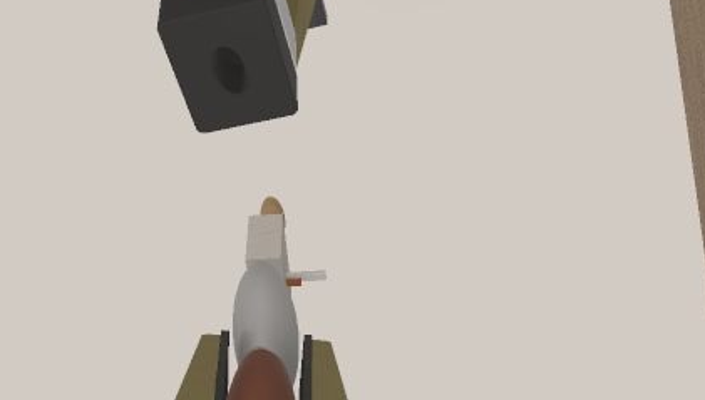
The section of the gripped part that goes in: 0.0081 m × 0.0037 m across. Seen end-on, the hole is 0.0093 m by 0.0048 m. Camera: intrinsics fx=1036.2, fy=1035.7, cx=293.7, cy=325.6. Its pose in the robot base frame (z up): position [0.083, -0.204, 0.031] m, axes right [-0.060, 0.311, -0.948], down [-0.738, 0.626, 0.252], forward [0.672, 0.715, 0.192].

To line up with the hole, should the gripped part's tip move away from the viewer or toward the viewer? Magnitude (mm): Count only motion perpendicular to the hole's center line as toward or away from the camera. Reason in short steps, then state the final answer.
Tip at [272, 217], hole at [229, 71]
Gap along the axis ≈ 26.1 mm
Pushed straight in, it lands at [272, 110]
Its miss has a component of 37.4 px away from the viewer
Scale that way ≈ 5.08 px/mm
Offset = 37.4 / 5.08 = 7.4 mm
Answer: toward, 7.4 mm
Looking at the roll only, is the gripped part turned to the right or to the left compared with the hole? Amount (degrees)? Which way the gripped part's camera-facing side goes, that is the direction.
right, 9 degrees
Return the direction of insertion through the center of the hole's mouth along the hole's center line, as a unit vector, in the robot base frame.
[1.00, 0.00, -0.05]
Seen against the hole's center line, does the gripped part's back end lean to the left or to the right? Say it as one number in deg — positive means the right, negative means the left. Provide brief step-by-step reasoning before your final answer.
Tip at [272, 217]
30 mm back along its center line: [265, 359]
If it were straight, that would be at [273, 373]
The difference has a component of 8.7 px to the left
At about 7.72 px/mm, that's 8.7 / 7.72 = 1.1 mm
Its back end leans asin(1.1 / 30) = 2° that way, so its tip points to the right
Answer: -2
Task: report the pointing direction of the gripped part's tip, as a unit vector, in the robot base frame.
[0.99, 0.10, -0.05]
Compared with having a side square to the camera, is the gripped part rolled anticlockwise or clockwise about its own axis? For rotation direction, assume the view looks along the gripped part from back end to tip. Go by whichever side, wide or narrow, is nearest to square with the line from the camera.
anticlockwise
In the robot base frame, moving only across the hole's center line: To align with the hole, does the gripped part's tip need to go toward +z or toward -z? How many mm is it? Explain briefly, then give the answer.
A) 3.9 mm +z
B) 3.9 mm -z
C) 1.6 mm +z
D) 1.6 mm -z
Move to the right ≈ -7.1 mm, along [-0.04, 0.36, -0.93]
Move away from the viewer ≈ -7.4 mm, along [0.02, 0.93, 0.36]
z: -7.1 × -0.93 + -7.4 × 0.36 = 3.9 mm
Answer: A
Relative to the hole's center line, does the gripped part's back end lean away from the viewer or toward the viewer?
toward
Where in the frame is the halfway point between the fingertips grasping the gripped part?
[265, 359]
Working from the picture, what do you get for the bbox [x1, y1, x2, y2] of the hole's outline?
[213, 47, 246, 95]
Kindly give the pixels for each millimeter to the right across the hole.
6.2
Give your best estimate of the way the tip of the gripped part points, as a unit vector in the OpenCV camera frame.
[0.02, -0.69, 0.73]
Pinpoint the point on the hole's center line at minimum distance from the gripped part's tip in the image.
[225, 178]
